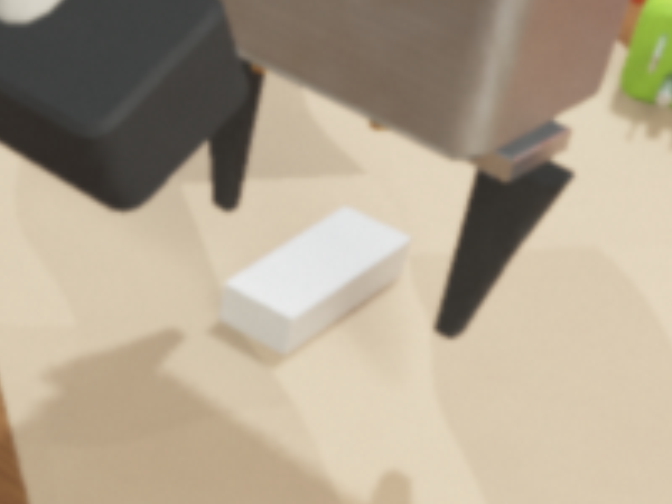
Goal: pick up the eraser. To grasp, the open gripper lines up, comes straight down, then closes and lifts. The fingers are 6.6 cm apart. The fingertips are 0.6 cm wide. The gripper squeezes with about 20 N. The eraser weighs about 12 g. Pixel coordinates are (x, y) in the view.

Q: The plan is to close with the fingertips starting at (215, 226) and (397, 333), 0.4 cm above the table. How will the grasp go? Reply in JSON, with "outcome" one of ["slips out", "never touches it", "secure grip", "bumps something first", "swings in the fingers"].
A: {"outcome": "secure grip"}
